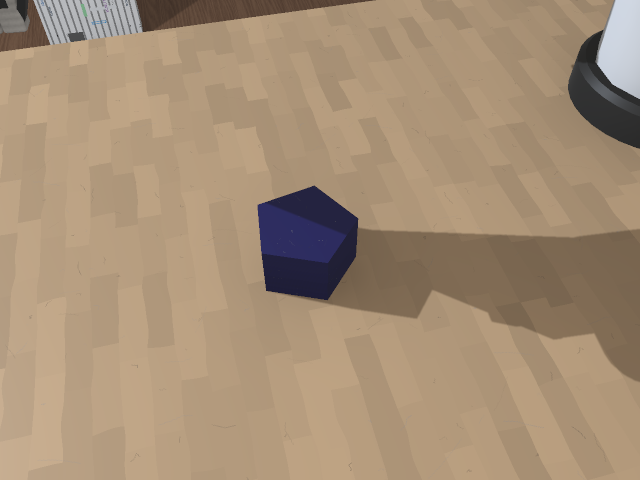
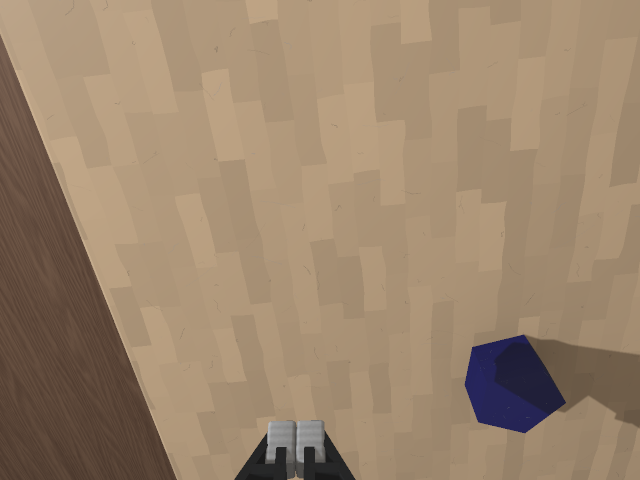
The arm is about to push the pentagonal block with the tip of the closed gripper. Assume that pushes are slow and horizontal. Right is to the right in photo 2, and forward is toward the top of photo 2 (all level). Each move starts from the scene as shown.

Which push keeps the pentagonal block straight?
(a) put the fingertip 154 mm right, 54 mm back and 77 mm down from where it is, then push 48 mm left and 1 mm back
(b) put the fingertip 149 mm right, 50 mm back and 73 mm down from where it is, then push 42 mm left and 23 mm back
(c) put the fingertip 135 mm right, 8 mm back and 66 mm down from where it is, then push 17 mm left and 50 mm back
(a)

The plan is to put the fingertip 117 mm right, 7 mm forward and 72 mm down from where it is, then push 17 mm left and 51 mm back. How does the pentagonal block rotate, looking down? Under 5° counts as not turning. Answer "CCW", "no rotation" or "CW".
no rotation

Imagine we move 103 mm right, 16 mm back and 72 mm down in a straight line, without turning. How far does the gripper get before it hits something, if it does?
All the way

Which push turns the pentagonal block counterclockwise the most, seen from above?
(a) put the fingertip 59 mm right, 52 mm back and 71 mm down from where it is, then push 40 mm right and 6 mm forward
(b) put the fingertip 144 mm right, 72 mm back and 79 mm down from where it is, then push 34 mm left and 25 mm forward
(b)

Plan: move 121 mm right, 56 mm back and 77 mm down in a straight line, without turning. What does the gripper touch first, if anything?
The pentagonal block
